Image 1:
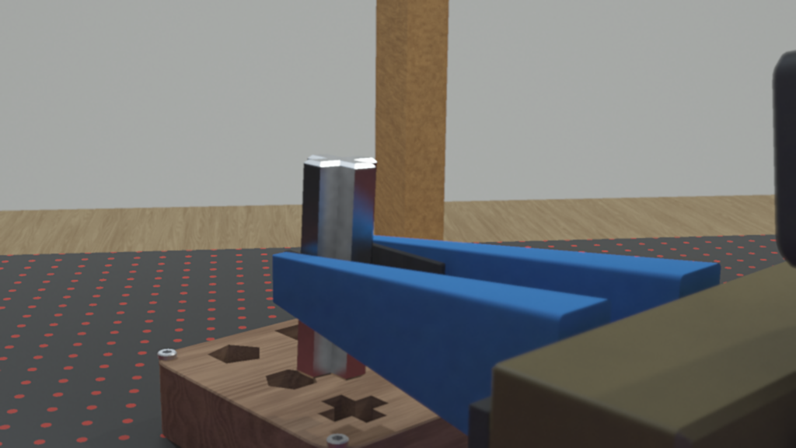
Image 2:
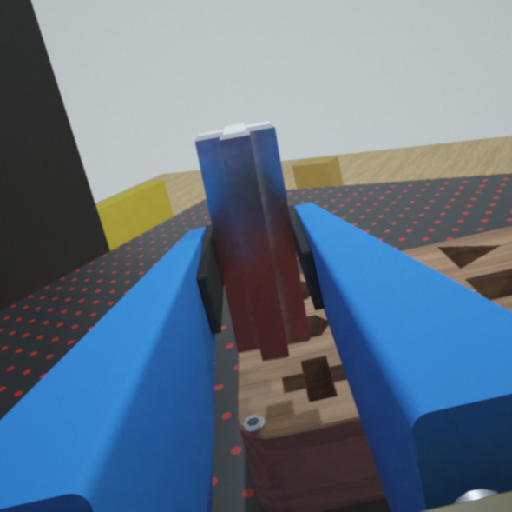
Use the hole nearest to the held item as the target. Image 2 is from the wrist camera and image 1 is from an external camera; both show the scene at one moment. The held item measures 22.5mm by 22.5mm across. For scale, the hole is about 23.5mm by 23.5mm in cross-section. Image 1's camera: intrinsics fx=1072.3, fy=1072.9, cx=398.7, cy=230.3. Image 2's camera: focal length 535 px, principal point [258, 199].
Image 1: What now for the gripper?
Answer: Tilt the held item's top 2 deg left and 2 deg closer to the camera, pivoting on its leading end. Shift the held item 6.9 mm right and 9.0 mm farther from the camera. Then guide it straight in.
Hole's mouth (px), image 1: [353, 408]
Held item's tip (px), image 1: [332, 370]
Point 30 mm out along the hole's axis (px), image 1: [353, 322]
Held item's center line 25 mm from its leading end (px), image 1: [335, 294]
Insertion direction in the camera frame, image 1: [-0.01, 0.97, 0.24]
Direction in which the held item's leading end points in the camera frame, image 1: [-0.05, 0.98, 0.20]
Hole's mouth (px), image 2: [317, 377]
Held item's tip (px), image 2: [273, 342]
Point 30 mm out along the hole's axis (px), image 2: [298, 294]
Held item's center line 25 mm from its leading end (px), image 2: [260, 268]
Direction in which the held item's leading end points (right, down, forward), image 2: [0.17, 0.95, 0.24]
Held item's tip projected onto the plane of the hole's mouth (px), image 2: [285, 389]
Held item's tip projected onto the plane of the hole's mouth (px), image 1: [332, 419]
